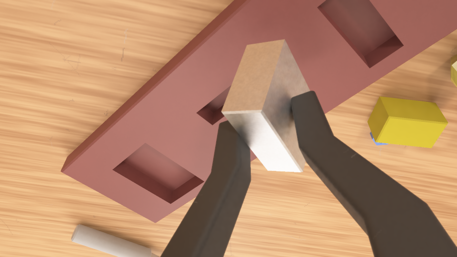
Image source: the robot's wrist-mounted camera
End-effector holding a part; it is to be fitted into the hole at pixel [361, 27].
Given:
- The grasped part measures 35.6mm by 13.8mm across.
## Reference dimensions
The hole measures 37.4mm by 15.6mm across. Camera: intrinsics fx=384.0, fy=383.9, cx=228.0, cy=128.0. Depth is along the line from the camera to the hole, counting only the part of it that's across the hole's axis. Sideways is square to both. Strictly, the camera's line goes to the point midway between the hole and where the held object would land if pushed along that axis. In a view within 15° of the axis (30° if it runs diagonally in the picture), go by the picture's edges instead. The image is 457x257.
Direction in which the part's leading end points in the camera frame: [0.30, -0.83, 0.48]
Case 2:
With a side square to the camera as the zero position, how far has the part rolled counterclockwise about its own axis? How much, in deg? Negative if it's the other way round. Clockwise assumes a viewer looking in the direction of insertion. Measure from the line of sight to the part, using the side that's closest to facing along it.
31.9
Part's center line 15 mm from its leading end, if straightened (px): (289, 102)
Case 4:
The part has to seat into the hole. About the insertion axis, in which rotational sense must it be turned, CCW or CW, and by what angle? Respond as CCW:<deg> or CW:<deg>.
CCW:18.8
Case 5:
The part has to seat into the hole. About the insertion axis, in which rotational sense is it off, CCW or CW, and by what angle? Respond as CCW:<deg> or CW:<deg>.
CW:18.8
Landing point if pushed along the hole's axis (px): (279, 43)
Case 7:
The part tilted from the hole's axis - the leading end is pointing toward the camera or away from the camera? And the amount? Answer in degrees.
9.6° toward
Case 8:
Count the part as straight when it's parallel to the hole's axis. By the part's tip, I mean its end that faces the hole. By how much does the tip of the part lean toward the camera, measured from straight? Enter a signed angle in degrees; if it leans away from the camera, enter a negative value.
9.6°
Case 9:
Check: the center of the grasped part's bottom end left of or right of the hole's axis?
Left
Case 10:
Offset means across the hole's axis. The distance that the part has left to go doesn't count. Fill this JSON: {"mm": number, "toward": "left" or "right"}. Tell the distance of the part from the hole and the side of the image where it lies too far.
{"mm": 31.6, "toward": "left"}
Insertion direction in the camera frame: [0.02, -0.66, 0.75]
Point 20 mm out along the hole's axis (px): (375, 53)
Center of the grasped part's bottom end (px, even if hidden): (285, 76)
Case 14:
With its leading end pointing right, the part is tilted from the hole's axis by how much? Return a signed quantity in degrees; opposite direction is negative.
22.8
